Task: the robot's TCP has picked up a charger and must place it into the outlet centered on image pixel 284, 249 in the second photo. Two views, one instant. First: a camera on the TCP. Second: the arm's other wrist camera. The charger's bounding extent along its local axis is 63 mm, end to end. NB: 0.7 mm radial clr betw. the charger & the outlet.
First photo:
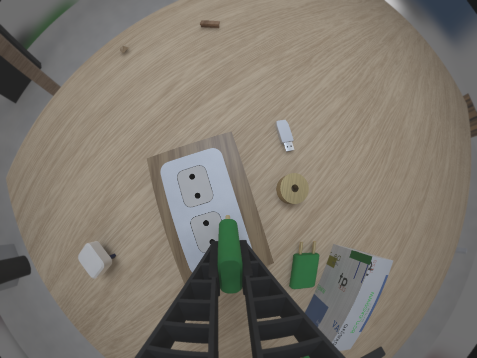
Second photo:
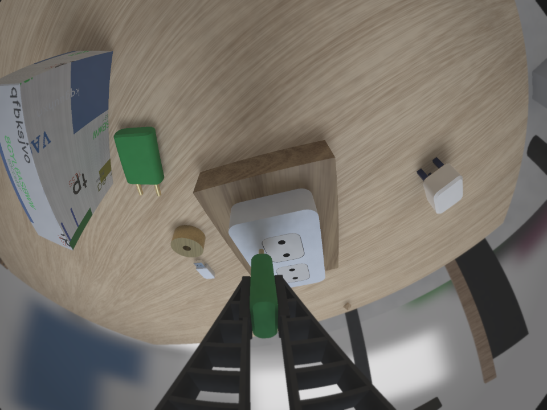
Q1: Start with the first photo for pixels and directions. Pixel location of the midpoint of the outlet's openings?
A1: [209, 232]
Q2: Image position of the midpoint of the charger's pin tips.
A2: [228, 225]
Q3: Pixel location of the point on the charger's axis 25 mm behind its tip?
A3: [228, 242]
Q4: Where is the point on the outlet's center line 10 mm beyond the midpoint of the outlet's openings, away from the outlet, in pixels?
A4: [208, 234]
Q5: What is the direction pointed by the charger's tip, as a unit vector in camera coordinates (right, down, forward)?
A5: [-0.05, -0.31, 0.95]
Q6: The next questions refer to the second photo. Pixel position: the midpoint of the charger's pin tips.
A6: [261, 261]
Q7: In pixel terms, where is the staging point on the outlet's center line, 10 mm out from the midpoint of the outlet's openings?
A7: [285, 259]
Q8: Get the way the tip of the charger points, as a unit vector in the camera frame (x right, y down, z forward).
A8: [-0.05, -0.31, 0.95]
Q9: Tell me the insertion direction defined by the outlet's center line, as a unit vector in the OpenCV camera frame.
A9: [-0.05, -0.69, 0.72]
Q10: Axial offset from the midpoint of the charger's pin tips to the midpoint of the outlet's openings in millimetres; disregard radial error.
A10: 6.0 mm
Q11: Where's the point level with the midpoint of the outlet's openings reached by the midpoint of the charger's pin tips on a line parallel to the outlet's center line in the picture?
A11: [261, 254]
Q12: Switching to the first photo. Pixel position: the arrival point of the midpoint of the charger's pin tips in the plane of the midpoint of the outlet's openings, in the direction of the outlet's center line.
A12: [228, 225]
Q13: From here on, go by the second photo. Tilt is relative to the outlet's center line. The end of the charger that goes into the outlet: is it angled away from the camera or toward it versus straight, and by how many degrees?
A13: Away from the camera, 26°
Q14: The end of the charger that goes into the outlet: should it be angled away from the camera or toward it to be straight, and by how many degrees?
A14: Toward the camera, 26°
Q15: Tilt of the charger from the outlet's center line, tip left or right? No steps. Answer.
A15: Left
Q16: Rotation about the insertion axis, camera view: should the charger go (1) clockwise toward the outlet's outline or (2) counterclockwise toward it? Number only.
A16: 2
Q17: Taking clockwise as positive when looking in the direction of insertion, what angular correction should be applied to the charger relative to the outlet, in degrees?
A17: -15°
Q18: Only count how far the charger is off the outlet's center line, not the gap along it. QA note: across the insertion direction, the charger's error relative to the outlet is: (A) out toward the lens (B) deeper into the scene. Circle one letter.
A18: B
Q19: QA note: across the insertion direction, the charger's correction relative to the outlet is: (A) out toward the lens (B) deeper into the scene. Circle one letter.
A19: A
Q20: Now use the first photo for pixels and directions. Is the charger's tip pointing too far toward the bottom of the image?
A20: No
